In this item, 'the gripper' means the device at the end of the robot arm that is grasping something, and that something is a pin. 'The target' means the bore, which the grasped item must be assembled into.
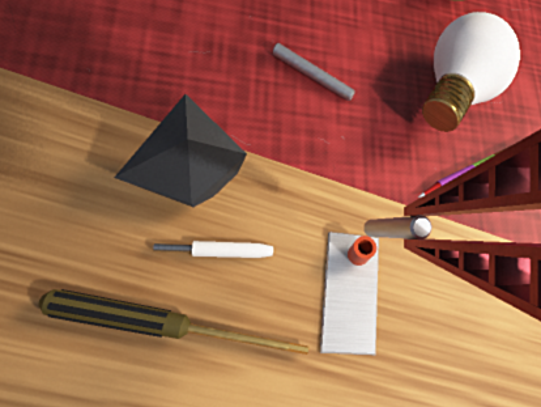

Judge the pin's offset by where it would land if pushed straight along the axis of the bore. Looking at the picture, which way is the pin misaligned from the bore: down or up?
Down

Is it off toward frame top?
No

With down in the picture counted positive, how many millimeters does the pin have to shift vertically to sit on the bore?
-1.4 mm

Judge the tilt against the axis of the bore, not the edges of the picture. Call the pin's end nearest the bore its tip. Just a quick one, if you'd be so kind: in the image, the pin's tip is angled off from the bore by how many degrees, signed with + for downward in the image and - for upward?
-18°

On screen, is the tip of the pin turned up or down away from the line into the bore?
up

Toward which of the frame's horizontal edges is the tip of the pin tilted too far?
Toward the top edge

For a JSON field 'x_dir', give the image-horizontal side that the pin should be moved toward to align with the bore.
right

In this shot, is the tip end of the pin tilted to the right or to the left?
It's tilted to the left.

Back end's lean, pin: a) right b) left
a

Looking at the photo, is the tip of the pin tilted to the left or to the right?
To the left.
